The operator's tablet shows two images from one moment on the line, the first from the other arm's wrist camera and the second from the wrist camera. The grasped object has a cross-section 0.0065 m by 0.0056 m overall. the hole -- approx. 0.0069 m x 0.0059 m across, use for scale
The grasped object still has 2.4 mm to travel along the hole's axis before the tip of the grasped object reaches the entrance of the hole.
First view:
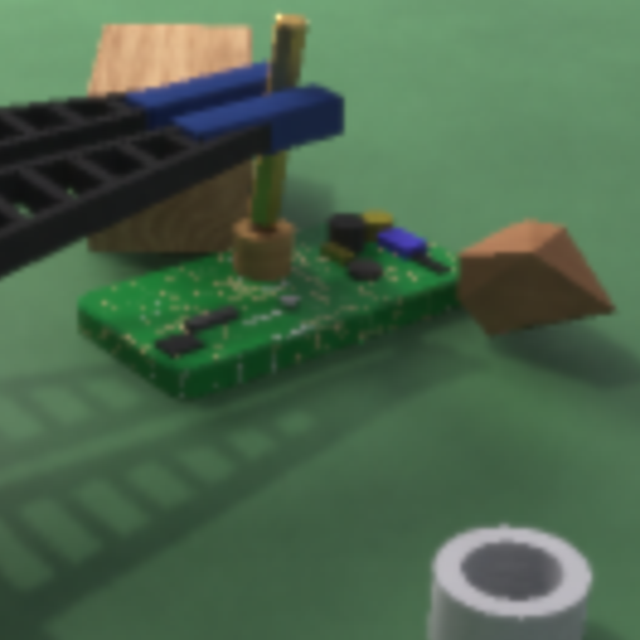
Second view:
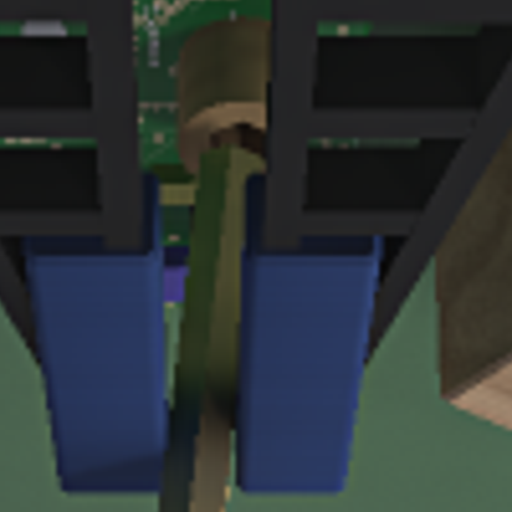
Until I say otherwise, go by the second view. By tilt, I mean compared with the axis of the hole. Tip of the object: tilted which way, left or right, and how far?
6° to the right
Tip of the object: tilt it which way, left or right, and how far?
6° to the left
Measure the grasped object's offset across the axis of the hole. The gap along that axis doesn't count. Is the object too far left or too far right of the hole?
left
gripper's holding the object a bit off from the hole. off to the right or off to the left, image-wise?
to the left
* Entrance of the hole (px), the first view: [263, 228]
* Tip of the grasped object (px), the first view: [263, 220]
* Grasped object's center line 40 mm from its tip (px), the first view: [290, 30]
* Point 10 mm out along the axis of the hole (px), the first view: [264, 181]
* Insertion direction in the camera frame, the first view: [-0.05, 0.92, 0.39]
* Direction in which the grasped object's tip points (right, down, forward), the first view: [-0.16, 0.89, 0.43]
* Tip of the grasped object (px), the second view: [231, 163]
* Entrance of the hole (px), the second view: [241, 147]
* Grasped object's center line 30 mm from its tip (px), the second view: [196, 472]
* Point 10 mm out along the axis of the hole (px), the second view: [242, 243]
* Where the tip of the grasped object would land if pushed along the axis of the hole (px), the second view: [231, 140]
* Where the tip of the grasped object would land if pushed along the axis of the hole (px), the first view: [262, 231]
